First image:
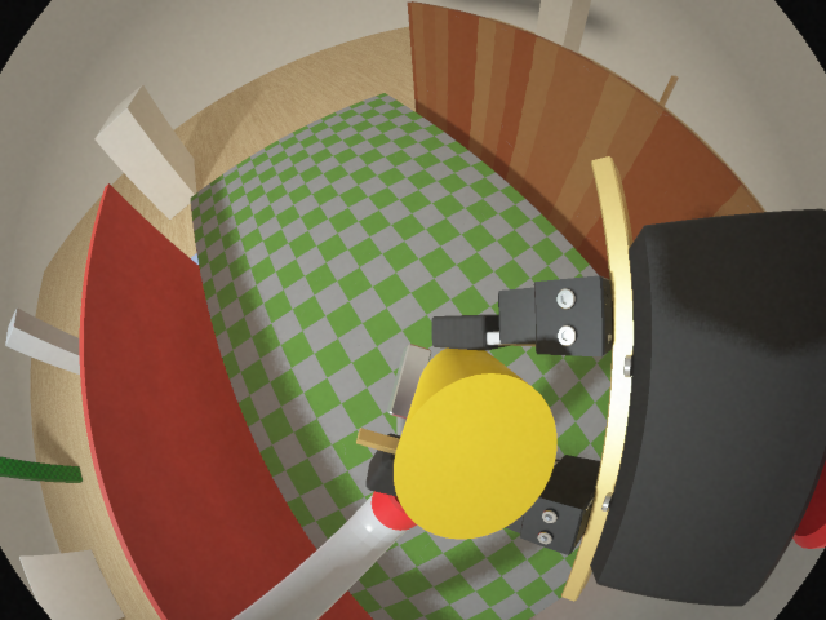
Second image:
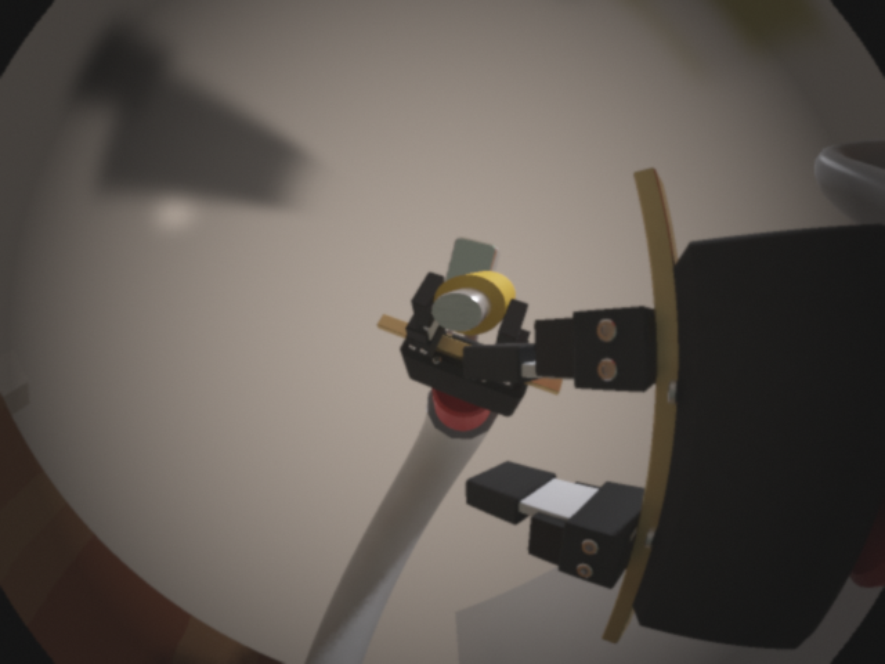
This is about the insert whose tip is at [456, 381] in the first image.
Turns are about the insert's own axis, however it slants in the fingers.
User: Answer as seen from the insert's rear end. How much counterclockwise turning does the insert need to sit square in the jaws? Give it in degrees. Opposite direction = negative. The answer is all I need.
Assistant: +15

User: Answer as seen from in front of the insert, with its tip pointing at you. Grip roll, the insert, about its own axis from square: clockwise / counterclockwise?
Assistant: Counterclockwise

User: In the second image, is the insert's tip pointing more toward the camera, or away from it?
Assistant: Toward

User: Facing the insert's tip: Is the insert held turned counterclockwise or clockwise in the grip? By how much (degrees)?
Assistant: 15° counterclockwise
